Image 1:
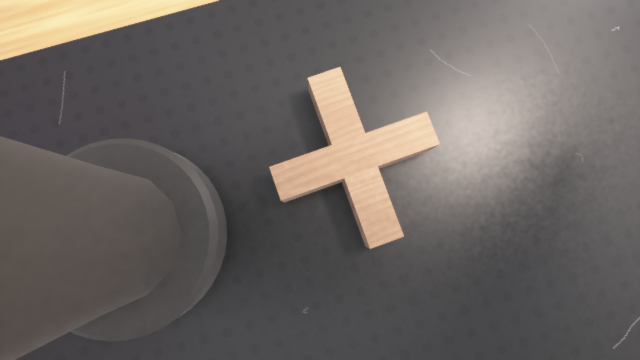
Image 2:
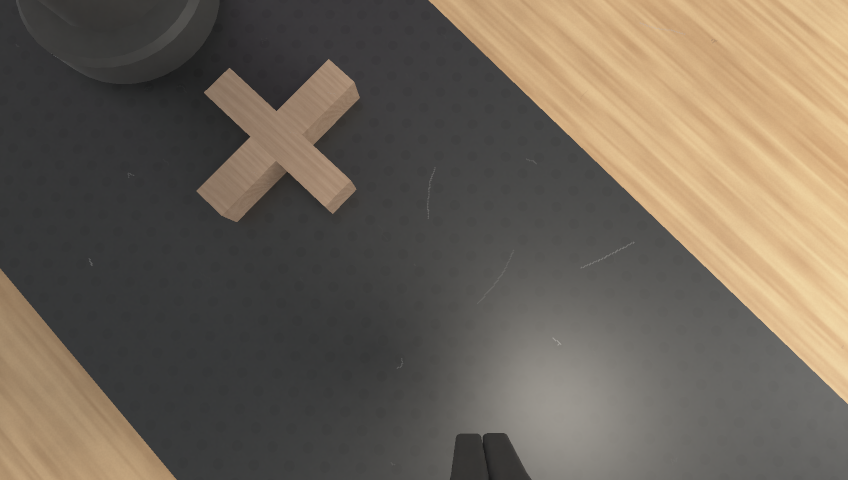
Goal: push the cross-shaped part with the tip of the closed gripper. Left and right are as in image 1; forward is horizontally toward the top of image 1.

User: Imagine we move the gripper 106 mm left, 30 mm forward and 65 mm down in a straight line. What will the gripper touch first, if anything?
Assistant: Nothing
